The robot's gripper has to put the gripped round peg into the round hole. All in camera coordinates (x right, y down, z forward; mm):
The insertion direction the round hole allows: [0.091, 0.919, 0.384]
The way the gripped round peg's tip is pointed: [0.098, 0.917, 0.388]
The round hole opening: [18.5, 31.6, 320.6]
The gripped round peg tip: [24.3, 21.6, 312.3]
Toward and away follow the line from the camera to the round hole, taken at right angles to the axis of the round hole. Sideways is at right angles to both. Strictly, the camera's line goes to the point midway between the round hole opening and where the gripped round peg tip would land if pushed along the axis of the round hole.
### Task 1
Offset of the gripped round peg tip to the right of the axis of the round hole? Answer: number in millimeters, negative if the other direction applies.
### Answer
7
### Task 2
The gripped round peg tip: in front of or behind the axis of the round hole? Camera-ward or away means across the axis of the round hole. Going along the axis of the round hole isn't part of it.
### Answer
in front
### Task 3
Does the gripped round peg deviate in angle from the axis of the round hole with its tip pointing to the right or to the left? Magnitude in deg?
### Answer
0°
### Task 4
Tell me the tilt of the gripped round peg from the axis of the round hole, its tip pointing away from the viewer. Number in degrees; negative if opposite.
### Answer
0
